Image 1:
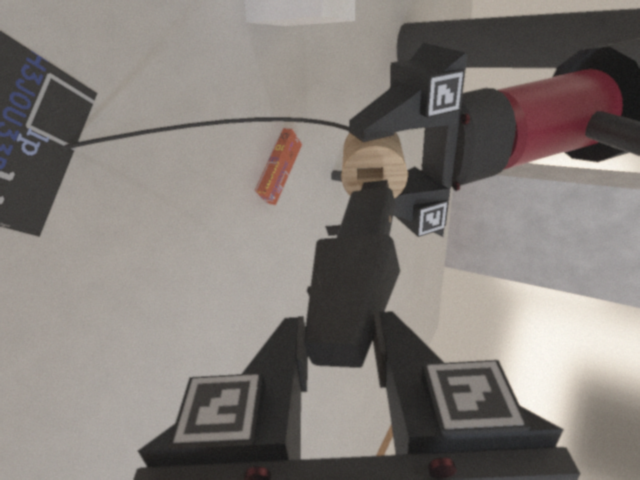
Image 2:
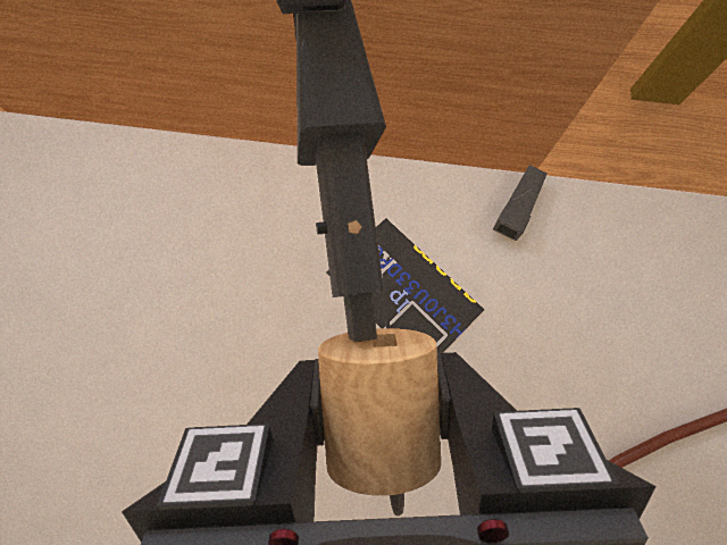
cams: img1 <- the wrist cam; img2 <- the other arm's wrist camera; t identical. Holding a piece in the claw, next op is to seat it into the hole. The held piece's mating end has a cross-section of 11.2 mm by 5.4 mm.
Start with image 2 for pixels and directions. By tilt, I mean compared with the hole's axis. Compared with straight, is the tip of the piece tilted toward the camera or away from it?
The tip is tilted 10° toward the camera.
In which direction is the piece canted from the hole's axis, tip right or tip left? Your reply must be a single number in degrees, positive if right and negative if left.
4
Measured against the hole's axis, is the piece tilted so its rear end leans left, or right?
left
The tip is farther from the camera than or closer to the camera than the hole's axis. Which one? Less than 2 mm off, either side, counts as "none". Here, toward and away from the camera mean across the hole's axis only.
closer
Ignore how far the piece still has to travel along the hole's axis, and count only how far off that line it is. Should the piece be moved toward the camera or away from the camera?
away from the camera
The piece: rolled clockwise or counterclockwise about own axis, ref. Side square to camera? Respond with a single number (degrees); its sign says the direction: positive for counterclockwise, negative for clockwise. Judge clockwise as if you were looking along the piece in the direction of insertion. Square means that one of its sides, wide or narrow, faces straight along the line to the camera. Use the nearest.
9
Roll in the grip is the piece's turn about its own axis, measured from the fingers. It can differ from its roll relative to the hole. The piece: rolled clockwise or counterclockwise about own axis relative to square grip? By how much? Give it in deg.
counterclockwise, 12°
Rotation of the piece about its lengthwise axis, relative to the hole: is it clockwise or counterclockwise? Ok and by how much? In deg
counterclockwise, 11°
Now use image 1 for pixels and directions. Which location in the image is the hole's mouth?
[370, 173]
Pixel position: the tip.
[376, 185]
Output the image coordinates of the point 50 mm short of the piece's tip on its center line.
[357, 261]
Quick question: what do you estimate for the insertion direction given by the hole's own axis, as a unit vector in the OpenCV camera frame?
[0.07, -0.58, 0.81]
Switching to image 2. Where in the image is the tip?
[362, 339]
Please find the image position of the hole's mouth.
[384, 340]
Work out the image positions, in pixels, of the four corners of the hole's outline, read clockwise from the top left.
[372, 334], [395, 333], [397, 345], [373, 347]
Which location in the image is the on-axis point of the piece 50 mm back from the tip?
[337, 139]
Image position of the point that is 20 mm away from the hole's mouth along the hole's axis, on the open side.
[380, 260]
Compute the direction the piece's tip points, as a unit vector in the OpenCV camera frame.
[0.13, 0.99, -0.06]
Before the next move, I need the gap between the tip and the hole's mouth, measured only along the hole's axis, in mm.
1.2 mm
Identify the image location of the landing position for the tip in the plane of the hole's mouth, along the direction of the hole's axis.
[362, 344]
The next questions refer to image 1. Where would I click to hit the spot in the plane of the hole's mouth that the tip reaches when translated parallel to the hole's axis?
[376, 184]
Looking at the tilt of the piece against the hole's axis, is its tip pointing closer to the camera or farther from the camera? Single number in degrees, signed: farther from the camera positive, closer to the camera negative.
-3
